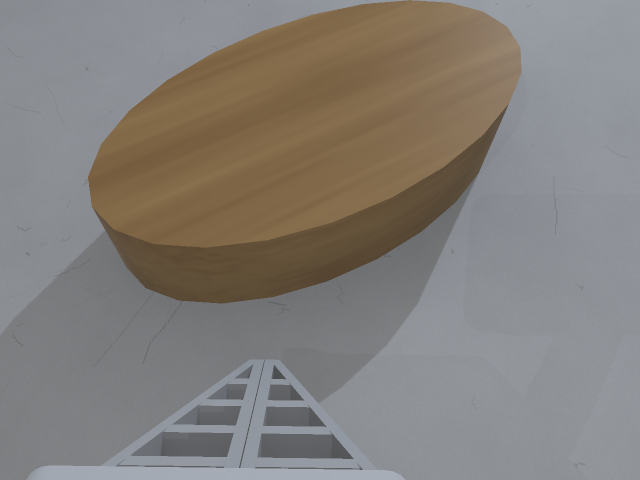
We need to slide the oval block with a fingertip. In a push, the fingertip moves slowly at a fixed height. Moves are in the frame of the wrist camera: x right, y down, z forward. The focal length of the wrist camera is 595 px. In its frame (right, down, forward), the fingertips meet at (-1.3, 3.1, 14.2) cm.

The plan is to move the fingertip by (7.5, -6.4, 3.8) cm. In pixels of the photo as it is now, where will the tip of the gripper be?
(525, 132)

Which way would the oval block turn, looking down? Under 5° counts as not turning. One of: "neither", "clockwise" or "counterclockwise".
neither
